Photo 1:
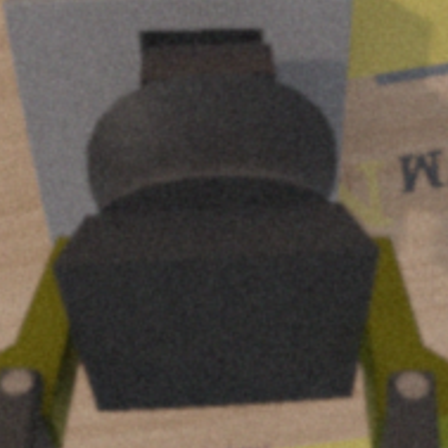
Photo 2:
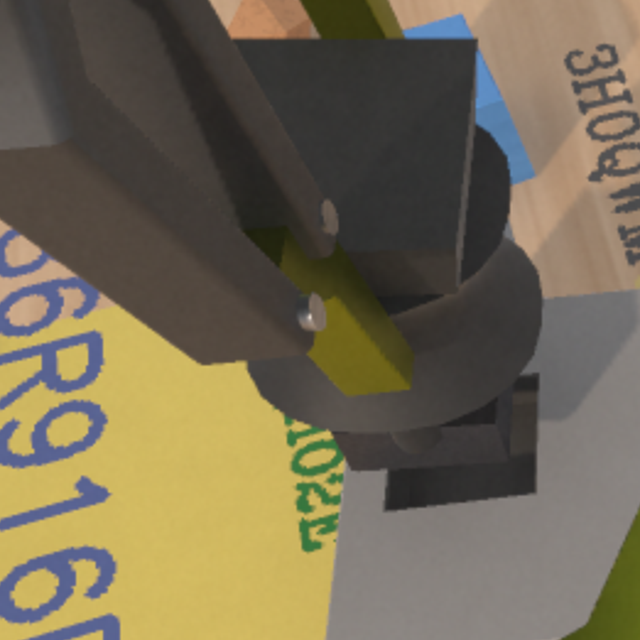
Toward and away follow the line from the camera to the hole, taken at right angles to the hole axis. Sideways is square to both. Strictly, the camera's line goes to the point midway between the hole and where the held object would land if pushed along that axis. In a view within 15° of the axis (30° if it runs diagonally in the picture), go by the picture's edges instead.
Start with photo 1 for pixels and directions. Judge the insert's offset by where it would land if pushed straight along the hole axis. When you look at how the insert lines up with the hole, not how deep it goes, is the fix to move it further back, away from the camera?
Yes
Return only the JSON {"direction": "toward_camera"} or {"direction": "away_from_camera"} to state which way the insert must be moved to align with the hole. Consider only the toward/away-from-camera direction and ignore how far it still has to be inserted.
{"direction": "away_from_camera"}
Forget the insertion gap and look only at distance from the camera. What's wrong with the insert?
Too close to the camera.
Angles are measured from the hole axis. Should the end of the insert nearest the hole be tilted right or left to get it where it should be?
right
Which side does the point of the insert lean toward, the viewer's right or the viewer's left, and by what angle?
The viewer's left, 5°
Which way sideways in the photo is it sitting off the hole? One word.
right
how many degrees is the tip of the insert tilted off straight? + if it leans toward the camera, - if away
+5°
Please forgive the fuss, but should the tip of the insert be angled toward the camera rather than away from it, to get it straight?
No
